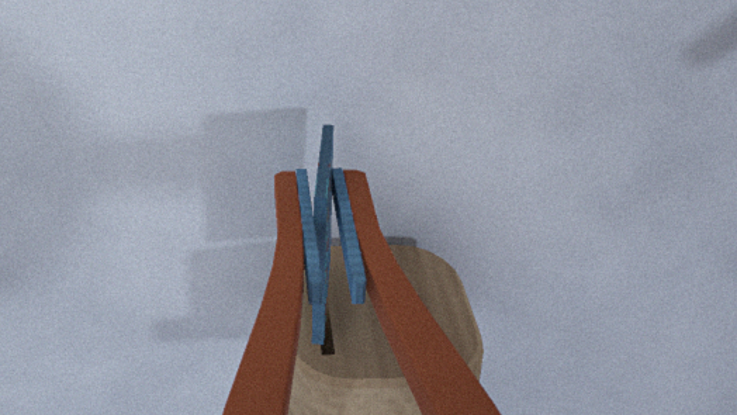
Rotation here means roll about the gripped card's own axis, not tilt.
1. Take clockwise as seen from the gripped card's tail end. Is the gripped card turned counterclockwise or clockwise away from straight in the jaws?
clockwise
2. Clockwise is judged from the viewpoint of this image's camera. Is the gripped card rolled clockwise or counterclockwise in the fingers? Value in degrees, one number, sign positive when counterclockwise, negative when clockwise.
-9.1
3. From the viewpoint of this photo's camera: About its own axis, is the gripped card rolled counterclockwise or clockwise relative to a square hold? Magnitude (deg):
clockwise, 9.1°
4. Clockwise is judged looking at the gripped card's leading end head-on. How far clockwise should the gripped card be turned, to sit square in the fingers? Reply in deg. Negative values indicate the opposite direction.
9.1
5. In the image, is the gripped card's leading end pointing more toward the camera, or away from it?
away
